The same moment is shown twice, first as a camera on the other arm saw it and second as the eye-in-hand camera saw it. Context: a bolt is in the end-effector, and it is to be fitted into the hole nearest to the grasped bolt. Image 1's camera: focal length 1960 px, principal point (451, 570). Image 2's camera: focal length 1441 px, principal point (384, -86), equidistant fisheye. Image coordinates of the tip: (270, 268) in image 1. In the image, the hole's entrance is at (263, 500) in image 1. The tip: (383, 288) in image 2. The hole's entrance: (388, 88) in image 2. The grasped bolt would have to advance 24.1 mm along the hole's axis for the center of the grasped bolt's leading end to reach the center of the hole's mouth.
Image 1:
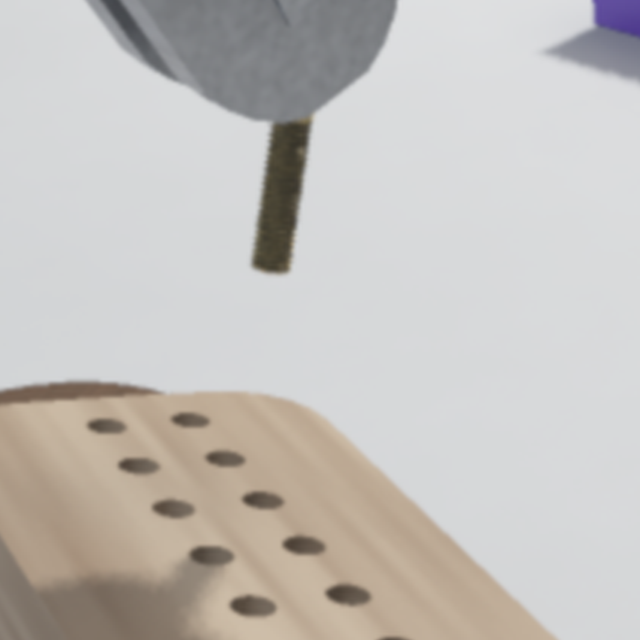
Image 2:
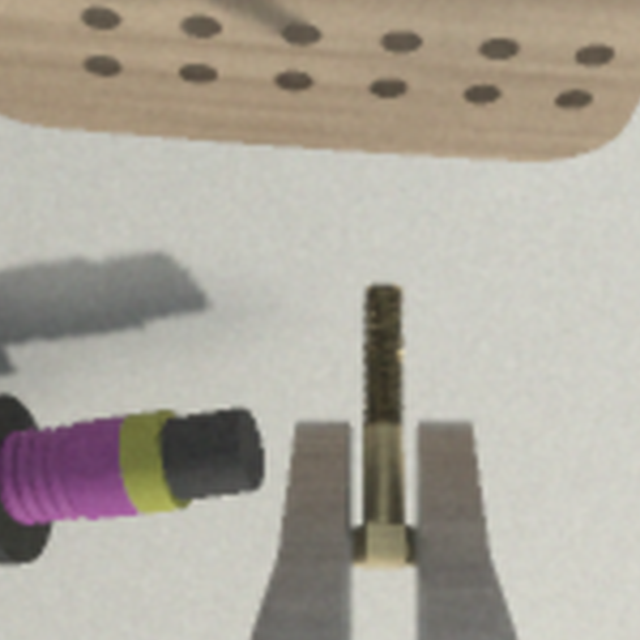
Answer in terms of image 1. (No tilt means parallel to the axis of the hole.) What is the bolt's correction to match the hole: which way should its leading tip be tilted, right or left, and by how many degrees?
Right, 3 degrees
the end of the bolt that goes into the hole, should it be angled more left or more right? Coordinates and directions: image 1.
right
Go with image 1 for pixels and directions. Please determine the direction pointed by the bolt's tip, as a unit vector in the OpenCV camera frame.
[-0.18, 0.90, 0.40]
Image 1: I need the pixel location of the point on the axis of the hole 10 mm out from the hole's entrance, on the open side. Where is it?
(271, 406)
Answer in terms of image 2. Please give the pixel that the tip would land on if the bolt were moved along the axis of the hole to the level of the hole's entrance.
(383, 79)
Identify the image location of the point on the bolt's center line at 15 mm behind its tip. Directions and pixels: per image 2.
(383, 436)
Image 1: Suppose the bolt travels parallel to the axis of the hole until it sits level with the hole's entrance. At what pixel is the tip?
(249, 505)
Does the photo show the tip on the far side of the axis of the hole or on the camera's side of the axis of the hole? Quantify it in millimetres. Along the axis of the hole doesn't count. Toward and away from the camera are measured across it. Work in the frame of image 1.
1 mm to the camera's side
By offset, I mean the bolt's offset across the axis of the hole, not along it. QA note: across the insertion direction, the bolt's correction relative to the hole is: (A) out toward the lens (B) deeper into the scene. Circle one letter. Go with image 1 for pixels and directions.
B
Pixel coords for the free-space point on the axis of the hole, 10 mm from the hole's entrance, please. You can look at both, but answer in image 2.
(388, 170)
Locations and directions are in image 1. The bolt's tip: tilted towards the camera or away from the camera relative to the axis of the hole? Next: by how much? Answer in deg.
2 deg towards
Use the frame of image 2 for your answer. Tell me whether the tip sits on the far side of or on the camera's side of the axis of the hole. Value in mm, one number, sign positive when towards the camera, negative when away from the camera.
2
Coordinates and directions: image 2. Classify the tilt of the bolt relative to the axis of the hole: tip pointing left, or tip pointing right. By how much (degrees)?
0 deg
